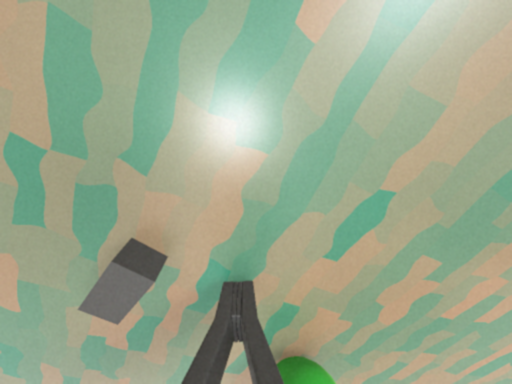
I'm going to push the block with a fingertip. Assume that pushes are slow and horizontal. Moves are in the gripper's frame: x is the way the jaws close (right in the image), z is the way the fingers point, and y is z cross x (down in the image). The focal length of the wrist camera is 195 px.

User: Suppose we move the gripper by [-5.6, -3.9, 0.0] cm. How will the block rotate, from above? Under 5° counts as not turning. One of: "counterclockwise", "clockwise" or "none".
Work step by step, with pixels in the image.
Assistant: The push goes from [239, 294] to [133, 250].
In the image, it goes mostly left.
The center of mass is at [124, 282]. Projected to the push's height, it's at [128, 276].
The push's line passes above the center of mass.
Pushing left, above the center of mass, turns it counterclockwise.
Answer: counterclockwise
